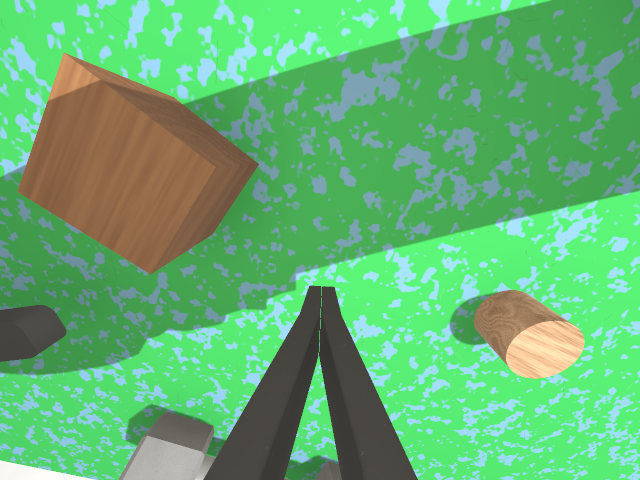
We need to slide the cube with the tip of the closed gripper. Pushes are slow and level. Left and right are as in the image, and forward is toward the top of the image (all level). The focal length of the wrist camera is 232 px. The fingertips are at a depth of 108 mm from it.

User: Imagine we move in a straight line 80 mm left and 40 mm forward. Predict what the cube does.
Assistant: It slides, and turns clockwise by about 40° (seen from above).
